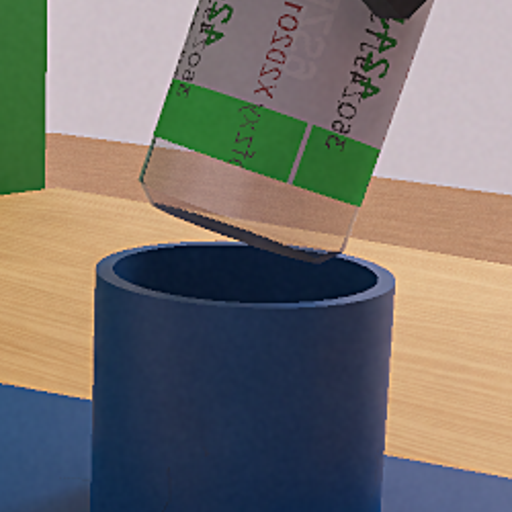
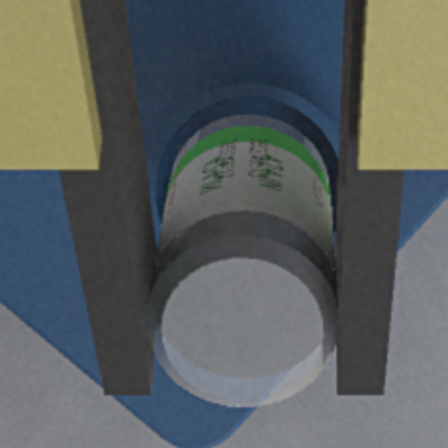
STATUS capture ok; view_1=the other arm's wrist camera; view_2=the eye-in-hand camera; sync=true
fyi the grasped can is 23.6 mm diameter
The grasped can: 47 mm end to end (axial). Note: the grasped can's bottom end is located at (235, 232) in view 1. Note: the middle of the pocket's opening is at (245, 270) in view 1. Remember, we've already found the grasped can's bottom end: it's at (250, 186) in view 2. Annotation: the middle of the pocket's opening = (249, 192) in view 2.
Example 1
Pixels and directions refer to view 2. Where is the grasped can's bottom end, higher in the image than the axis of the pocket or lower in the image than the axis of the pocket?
higher

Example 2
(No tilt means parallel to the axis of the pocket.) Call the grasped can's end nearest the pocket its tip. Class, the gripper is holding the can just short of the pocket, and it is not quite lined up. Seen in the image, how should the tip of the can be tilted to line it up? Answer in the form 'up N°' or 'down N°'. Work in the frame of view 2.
down 18°

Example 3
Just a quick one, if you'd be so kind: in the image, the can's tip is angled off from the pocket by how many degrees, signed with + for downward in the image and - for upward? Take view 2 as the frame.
-18°
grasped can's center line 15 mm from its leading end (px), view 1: (280, 101)
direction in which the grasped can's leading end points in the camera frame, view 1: [-0.33, 0.94, 0.07]
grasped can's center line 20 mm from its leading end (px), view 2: (247, 240)
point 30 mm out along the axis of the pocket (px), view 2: (242, 208)
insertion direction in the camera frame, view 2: [0.00, -0.23, 0.97]
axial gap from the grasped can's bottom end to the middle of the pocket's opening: 4.3 mm
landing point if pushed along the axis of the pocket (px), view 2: (250, 184)
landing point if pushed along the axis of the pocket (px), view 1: (233, 270)

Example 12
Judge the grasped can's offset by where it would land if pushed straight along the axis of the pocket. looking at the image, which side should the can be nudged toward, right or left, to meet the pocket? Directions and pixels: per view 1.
right

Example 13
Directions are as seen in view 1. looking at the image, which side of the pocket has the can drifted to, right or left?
left
